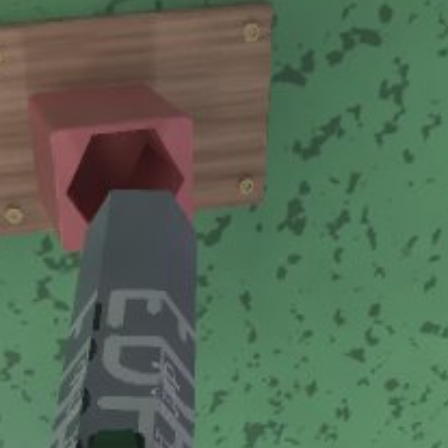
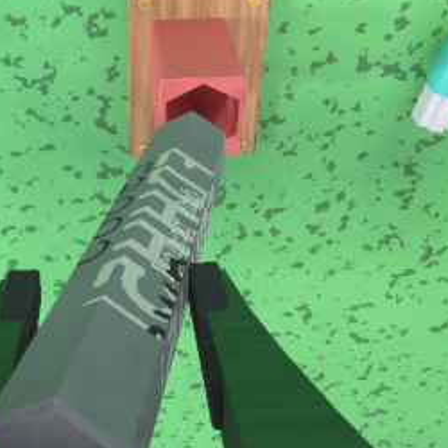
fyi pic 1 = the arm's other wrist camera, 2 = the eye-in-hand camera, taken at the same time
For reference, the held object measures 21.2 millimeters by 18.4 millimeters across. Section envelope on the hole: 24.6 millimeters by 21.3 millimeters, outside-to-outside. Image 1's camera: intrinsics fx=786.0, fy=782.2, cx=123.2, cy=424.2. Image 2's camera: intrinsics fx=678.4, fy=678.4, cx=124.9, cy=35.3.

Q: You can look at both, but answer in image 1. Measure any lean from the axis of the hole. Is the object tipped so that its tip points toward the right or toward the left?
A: Its tip points toward the right.

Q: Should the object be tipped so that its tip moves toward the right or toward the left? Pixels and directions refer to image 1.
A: Its tip should move toward the left.

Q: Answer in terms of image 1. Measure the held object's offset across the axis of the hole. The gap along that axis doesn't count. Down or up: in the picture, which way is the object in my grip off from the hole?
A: down

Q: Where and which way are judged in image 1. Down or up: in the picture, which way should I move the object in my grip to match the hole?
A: up

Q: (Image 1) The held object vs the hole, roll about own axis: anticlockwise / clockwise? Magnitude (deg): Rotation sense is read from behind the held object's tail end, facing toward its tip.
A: 0°

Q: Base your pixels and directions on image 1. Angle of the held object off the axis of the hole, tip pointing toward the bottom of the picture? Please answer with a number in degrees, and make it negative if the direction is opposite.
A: -17

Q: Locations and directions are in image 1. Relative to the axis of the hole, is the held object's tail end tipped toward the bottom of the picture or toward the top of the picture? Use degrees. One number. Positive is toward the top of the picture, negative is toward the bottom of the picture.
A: -17

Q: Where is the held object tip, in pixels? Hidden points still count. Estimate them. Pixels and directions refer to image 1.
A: (141, 229)

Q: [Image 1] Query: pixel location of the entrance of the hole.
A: (126, 186)

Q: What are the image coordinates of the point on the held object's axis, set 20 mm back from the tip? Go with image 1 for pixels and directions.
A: (135, 298)

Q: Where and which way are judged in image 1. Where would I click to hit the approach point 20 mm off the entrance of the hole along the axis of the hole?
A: (151, 217)

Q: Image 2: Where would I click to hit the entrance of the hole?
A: (201, 118)

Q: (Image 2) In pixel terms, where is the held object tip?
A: (191, 146)

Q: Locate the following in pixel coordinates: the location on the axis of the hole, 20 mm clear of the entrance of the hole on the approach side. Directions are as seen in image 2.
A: (212, 163)

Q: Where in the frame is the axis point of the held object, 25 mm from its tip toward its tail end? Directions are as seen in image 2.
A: (176, 183)

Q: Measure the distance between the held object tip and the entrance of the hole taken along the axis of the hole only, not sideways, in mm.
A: 13

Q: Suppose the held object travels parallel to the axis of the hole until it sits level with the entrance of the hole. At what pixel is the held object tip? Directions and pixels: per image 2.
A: (186, 118)

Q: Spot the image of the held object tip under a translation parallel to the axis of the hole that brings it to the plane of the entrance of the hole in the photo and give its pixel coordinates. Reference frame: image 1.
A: (126, 208)
